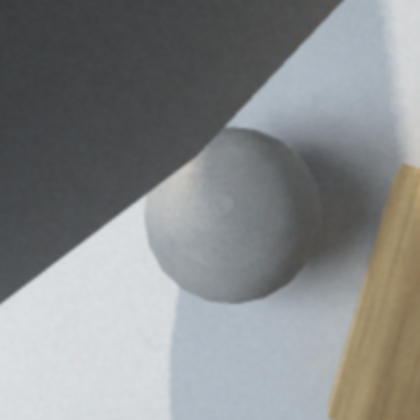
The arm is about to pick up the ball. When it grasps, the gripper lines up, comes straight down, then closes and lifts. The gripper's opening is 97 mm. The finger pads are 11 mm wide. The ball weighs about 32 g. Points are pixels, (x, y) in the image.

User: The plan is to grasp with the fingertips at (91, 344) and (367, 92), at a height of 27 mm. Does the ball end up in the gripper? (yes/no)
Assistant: yes
